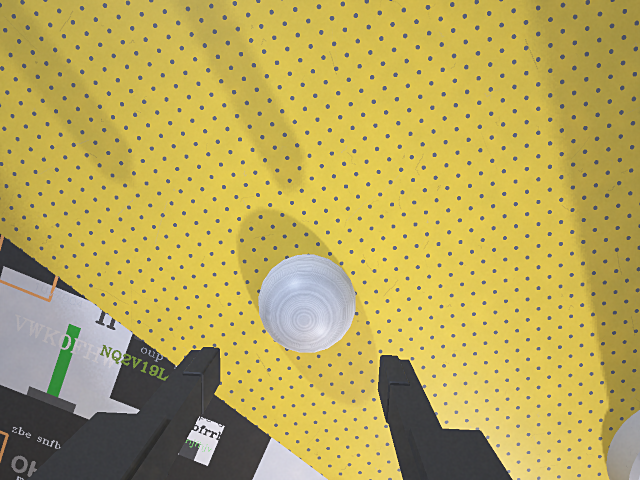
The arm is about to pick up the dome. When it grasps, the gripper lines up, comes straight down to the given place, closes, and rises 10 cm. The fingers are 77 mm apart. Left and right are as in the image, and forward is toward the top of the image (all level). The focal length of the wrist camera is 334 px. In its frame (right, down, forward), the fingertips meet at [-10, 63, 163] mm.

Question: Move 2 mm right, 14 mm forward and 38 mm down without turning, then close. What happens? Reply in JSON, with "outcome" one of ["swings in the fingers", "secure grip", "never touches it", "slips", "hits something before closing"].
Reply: {"outcome": "slips"}
